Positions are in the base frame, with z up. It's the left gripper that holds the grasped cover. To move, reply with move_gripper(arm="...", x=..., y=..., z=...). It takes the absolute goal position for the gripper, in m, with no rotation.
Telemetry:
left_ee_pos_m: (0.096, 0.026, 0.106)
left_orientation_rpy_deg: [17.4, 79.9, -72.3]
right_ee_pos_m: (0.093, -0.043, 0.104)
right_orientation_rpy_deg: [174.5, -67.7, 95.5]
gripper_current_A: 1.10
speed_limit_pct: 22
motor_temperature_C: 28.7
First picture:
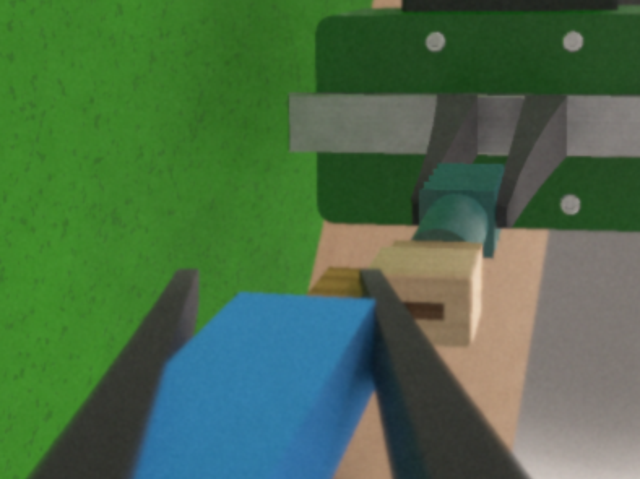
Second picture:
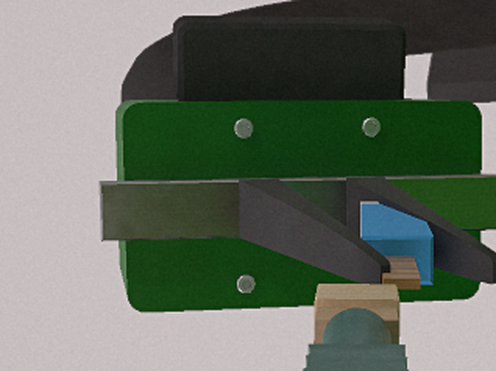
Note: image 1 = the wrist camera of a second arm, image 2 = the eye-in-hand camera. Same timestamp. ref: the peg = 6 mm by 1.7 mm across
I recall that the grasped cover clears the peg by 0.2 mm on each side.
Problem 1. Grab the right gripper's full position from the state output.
(0.093, -0.043, 0.104)
